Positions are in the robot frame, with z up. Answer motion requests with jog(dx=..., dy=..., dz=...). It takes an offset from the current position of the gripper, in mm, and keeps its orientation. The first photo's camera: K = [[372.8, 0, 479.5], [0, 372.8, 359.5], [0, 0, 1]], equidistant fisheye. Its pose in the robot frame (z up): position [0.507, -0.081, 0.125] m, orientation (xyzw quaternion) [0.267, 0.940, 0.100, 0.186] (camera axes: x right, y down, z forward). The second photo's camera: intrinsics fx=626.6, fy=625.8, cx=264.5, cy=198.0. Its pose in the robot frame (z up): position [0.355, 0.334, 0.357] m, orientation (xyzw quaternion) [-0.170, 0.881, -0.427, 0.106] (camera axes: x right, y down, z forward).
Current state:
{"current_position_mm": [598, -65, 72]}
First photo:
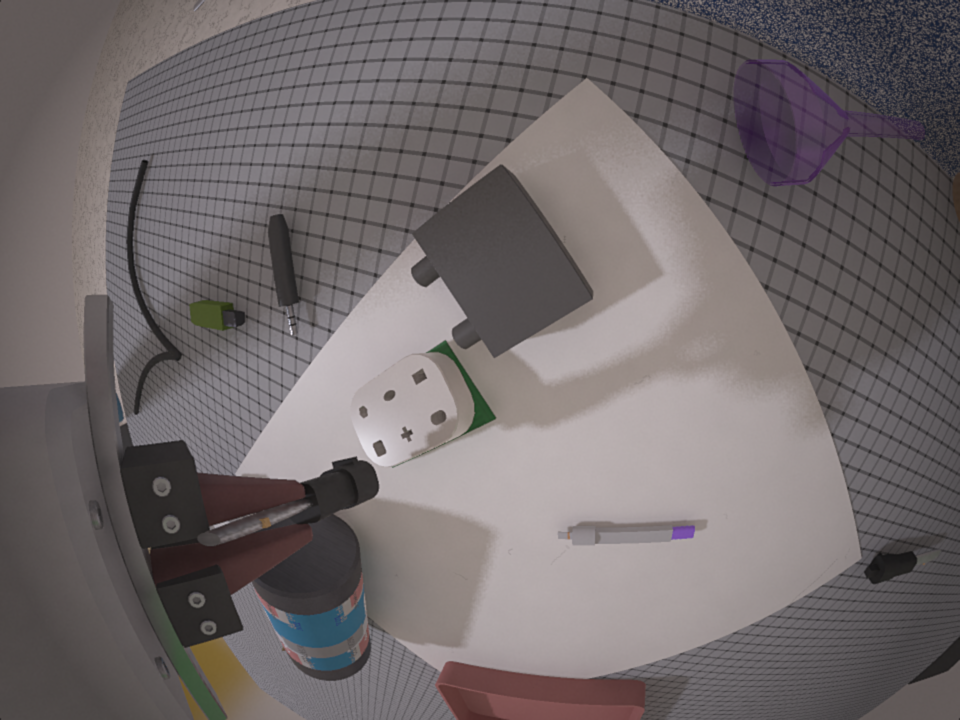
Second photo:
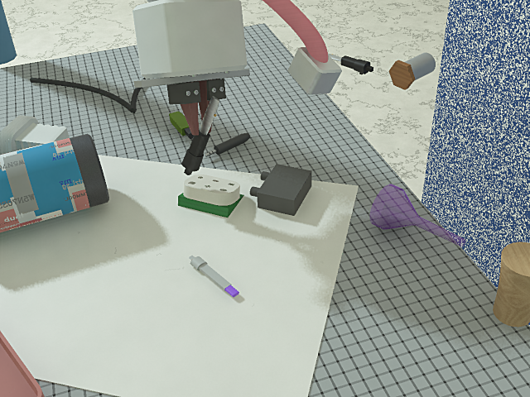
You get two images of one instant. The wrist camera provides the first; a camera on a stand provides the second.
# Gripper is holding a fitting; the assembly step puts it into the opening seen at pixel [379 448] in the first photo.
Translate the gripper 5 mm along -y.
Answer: jog(dx=0, dy=-5, dz=0)
